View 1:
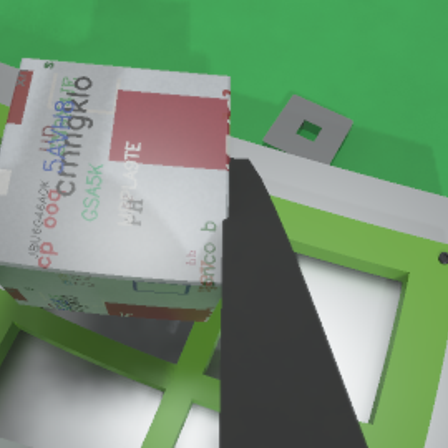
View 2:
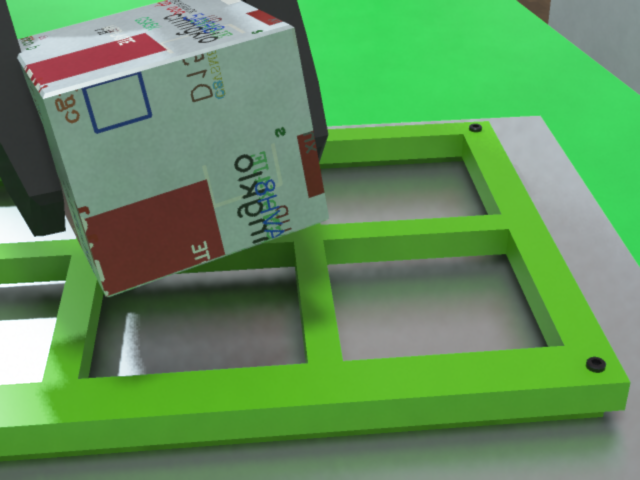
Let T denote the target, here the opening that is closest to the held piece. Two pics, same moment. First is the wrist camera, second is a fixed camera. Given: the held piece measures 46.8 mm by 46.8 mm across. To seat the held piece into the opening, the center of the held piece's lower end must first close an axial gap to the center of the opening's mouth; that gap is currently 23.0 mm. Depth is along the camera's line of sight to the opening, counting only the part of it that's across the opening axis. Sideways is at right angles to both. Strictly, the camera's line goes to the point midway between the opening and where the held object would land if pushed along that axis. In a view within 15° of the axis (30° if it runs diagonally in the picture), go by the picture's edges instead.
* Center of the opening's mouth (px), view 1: (131, 262)
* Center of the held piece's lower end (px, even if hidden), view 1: (120, 228)
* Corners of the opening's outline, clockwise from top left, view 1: (95, 174), (235, 222), (176, 364), (24, 300)
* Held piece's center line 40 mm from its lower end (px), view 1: (112, 164)
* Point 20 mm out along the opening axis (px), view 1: (122, 233)
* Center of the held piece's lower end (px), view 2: (188, 217)
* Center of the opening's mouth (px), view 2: (196, 303)
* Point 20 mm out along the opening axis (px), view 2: (188, 229)
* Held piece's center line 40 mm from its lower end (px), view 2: (142, 38)
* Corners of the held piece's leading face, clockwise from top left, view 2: (66, 213), (250, 154), (325, 220), (109, 296)
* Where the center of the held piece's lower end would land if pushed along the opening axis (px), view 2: (197, 303)
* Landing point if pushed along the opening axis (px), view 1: (130, 263)
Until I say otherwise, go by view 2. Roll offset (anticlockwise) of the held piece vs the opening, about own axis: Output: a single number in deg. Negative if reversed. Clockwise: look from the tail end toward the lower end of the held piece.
19
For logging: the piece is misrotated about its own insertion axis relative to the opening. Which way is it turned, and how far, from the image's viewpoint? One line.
counterclockwise 19 degrees
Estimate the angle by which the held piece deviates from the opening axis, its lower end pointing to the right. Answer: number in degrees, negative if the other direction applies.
8
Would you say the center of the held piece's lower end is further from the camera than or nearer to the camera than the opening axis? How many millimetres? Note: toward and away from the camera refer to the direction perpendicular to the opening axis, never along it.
Further, 0.1 mm
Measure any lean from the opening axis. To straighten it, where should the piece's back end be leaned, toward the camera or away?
It should be leaned toward the camera.
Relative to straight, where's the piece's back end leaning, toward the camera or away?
It's leaning away from the camera.
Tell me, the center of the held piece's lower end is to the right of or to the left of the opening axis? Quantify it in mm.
Right, 0.2 mm
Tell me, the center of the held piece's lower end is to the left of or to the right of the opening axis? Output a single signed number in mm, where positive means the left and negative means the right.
-0.2
